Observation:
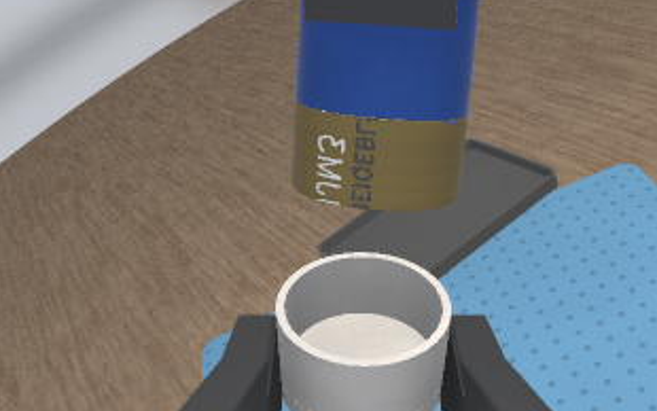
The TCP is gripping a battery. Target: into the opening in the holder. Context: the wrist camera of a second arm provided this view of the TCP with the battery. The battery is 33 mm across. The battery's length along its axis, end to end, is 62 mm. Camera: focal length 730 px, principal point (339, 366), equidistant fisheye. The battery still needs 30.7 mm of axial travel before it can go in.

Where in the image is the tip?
(375, 188)

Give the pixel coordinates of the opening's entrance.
(363, 304)

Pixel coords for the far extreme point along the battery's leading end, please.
(374, 169)

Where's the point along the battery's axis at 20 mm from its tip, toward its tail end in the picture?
(383, 88)

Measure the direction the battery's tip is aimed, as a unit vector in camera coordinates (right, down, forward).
[-0.06, 0.87, 0.48]

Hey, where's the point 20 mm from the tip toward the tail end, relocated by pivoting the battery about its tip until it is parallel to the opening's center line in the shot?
(377, 96)

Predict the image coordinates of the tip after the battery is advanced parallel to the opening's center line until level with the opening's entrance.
(370, 306)

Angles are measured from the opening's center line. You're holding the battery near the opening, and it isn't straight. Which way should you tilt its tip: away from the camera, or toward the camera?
away

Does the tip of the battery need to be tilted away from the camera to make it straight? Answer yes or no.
yes

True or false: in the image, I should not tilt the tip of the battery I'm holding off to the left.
True

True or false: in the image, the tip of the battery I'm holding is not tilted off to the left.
False
